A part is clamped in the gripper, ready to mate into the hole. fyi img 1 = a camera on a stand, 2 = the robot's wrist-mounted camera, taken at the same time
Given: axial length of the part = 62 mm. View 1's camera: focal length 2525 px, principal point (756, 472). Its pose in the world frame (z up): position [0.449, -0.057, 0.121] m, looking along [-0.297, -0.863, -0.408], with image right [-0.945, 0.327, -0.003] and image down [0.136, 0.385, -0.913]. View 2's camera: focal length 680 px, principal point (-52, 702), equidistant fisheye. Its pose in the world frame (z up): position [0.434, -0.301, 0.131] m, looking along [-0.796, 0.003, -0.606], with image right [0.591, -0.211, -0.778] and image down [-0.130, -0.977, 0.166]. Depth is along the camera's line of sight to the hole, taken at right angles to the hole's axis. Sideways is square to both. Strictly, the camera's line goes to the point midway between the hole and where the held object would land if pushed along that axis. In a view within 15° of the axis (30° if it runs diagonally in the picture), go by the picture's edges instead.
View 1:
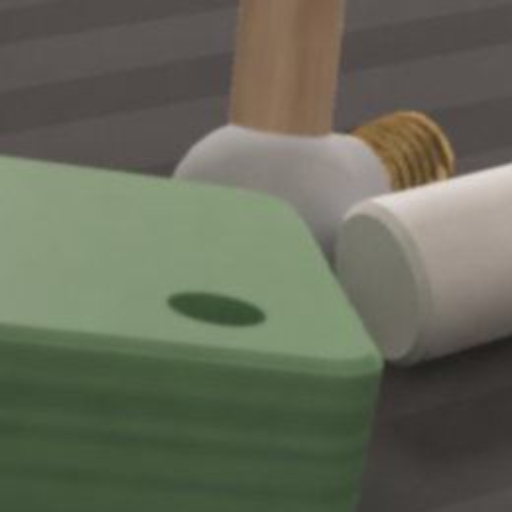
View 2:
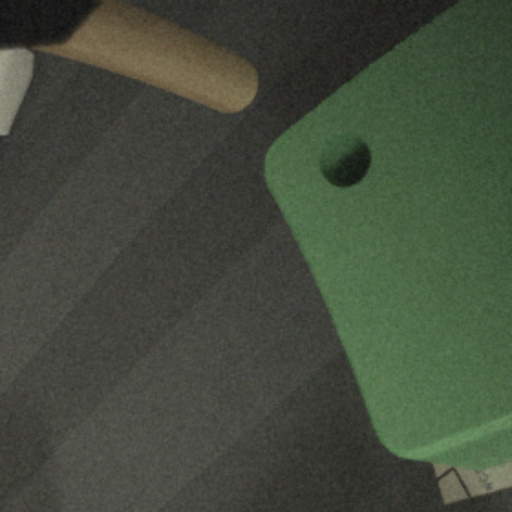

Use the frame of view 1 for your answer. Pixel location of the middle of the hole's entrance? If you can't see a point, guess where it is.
(216, 309)

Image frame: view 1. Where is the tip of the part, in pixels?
(279, 128)

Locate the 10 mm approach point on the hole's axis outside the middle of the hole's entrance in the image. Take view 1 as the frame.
(237, 188)

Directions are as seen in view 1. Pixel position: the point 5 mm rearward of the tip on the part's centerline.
(286, 61)

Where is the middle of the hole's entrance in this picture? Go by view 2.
(344, 159)

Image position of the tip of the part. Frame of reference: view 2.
(230, 83)

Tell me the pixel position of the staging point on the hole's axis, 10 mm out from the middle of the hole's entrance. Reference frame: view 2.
(296, 130)

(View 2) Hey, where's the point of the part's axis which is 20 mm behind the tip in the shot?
(99, 30)

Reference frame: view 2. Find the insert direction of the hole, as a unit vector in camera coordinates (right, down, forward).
[0.90, -0.19, 0.39]

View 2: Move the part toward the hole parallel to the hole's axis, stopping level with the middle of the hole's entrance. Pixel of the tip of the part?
(317, 132)

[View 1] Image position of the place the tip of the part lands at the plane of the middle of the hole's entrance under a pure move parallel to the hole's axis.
(243, 336)

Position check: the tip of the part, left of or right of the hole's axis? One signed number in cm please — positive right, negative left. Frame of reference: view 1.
0.24

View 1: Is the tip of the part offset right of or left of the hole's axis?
right

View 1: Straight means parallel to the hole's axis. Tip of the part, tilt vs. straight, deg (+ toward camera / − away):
6.9°

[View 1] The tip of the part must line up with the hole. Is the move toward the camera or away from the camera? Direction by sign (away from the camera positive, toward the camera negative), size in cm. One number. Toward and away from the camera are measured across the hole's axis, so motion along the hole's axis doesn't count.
0.55

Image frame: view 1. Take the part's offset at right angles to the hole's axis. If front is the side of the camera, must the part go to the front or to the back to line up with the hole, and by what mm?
To the back, 5.5 mm.

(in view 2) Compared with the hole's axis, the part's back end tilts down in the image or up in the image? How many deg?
down, 1.0°
